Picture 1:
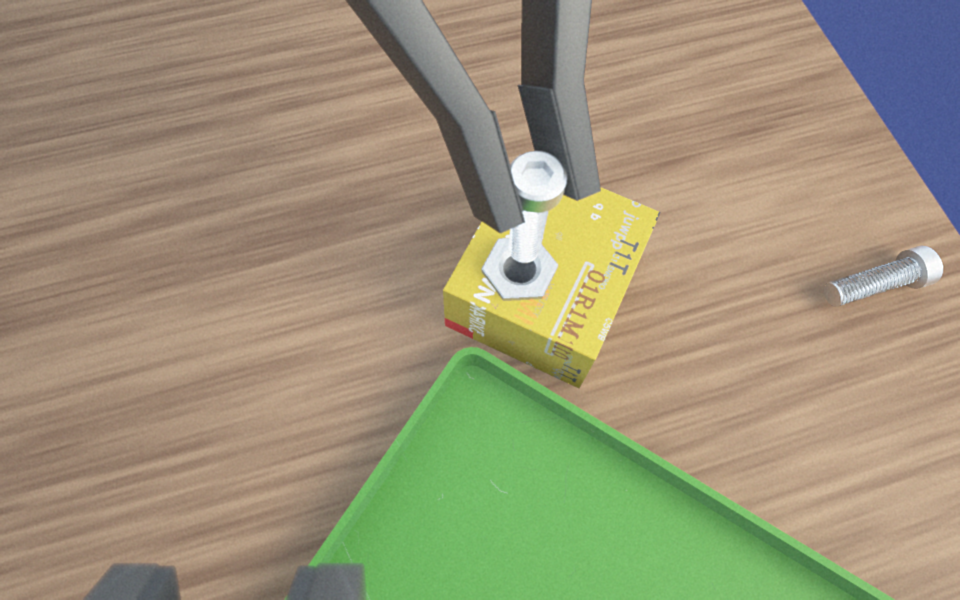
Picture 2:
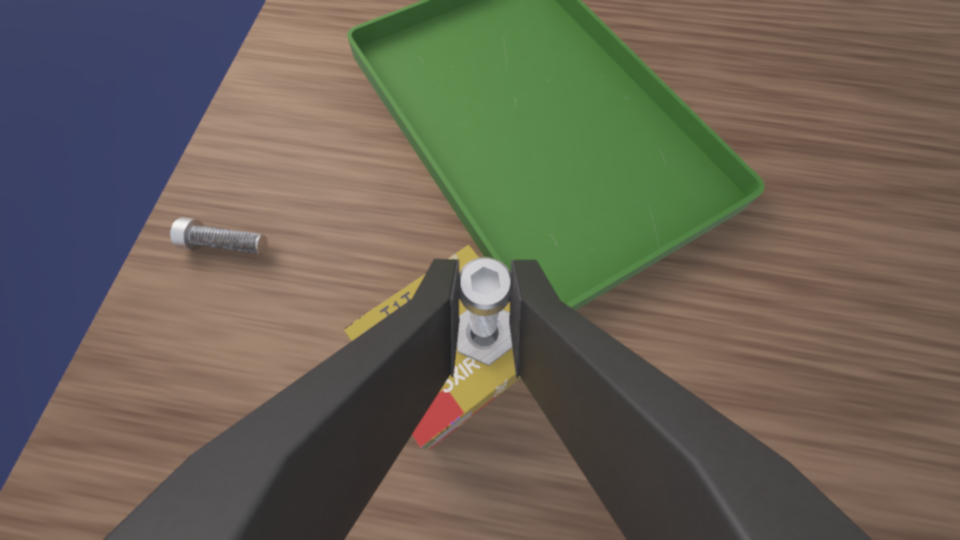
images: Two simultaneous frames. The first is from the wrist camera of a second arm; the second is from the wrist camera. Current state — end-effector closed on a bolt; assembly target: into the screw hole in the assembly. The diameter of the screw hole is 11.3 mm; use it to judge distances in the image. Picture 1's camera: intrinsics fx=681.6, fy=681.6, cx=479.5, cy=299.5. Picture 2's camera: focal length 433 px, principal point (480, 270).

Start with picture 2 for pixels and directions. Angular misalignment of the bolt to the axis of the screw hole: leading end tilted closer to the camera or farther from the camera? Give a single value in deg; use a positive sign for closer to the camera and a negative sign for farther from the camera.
0

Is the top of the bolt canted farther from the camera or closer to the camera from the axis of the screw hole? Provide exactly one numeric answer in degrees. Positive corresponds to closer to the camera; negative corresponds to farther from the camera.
0

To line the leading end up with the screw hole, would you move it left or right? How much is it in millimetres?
0.4 mm right

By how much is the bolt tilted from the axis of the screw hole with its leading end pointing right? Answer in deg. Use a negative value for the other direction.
0

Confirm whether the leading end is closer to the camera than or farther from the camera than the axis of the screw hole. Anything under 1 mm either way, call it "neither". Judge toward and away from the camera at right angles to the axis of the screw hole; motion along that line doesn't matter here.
neither
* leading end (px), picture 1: (523, 249)
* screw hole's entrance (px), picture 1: (520, 266)
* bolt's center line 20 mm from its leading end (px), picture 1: (529, 217)
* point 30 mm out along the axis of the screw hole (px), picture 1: (528, 219)
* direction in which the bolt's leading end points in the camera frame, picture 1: [-0.03, 0.41, 0.91]
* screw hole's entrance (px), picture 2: (484, 331)
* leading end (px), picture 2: (483, 324)
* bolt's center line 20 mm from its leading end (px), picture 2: (484, 306)
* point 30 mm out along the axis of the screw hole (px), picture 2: (485, 307)
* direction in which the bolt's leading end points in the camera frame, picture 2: [0.00, 0.39, 0.92]
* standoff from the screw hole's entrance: 10.9 mm
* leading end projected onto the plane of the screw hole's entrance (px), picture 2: (483, 332)
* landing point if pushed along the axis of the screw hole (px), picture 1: (521, 265)

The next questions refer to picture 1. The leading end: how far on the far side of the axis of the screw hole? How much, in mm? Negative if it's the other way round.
0.5
